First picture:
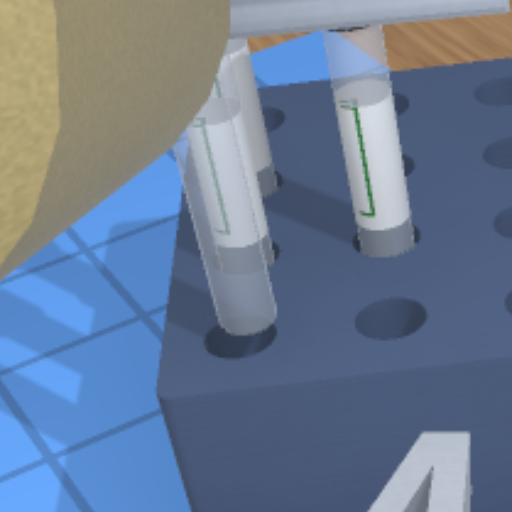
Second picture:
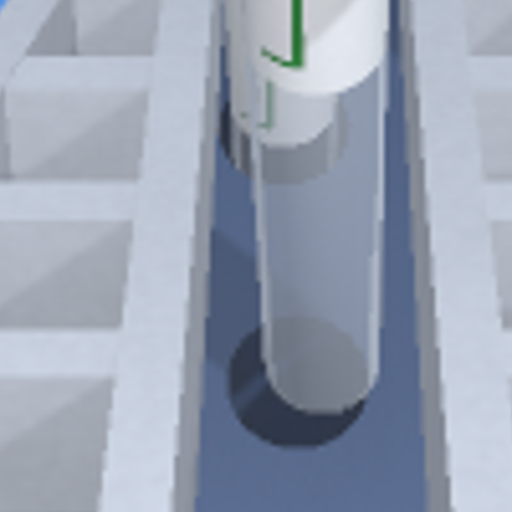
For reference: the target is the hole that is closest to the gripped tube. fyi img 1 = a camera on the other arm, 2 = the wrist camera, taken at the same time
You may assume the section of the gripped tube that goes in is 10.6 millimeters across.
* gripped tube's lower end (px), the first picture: (249, 320)
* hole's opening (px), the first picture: (240, 336)
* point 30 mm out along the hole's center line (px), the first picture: (205, 193)
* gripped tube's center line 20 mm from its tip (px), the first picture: (225, 224)
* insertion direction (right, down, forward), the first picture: [0.08, 0.75, 0.66]
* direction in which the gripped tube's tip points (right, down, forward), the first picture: [0.09, 0.77, 0.63]
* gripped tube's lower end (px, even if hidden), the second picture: (322, 365)
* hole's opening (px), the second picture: (297, 381)
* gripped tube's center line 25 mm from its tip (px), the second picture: (319, 224)
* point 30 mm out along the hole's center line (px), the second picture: (296, 223)
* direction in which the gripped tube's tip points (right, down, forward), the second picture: [0.01, 0.66, 0.75]
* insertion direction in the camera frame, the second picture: [0.00, 0.63, 0.77]
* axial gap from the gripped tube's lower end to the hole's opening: 3.3 mm
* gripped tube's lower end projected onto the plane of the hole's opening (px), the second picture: (322, 381)
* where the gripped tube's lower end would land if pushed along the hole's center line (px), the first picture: (252, 335)

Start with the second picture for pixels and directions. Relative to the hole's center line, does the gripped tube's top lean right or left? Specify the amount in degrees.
0.8° left

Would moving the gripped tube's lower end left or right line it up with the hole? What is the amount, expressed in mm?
2.3 mm left

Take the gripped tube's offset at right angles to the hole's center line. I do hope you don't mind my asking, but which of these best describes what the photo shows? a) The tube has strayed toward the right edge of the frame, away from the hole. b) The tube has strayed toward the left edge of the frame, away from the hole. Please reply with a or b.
a

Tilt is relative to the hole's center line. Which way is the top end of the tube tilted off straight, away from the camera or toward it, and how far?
Away from the camera, 1.9 degrees
